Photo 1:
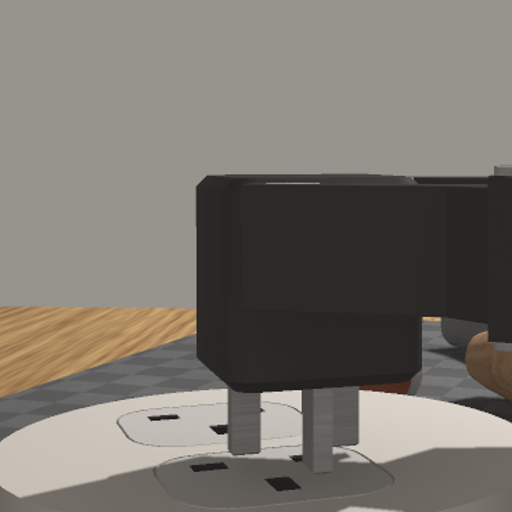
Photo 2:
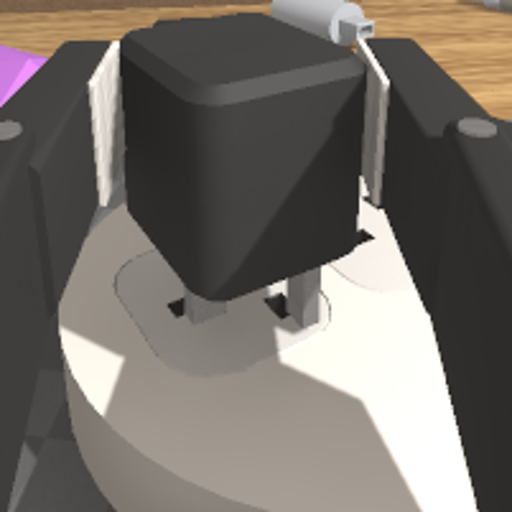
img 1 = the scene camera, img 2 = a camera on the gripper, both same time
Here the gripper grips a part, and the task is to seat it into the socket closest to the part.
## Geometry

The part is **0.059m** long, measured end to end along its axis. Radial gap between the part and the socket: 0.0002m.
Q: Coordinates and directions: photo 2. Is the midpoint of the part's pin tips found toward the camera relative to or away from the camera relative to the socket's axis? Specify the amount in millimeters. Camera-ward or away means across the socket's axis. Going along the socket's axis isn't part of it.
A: toward, 6.4 mm
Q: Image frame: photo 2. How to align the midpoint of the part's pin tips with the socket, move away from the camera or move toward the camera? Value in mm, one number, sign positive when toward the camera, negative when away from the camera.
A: -6.4
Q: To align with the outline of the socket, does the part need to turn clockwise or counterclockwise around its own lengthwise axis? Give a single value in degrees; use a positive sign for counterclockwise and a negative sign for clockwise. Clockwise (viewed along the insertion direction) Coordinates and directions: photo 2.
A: +2
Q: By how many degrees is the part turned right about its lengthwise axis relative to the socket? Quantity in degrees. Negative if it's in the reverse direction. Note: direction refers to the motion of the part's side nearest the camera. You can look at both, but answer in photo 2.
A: -2
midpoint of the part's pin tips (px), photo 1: (306, 459)
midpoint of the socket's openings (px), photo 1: (272, 473)
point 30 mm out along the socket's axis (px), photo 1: (271, 328)
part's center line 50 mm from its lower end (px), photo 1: (306, 220)
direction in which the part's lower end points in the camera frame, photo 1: [0.00, 1.00, 0.03]
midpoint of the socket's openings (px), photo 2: (218, 292)
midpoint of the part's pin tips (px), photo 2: (237, 303)
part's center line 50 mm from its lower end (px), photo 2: (234, 88)
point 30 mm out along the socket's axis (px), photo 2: (216, 175)
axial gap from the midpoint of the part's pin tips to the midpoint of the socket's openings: 2.1 mm
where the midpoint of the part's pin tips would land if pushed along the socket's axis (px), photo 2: (237, 311)
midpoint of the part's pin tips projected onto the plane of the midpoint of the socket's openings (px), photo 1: (306, 470)
